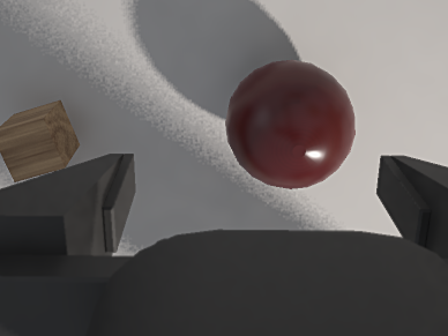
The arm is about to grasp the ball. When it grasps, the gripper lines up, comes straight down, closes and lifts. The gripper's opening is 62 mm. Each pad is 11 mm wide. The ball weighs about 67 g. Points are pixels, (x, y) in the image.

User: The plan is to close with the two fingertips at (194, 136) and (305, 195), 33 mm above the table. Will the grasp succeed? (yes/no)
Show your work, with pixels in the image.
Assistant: Way in: clear.
The fingers overlap it by 18 mm from their tips.
They meet a corner or a slope.
That's too steep for friction to hold.
Answer: no
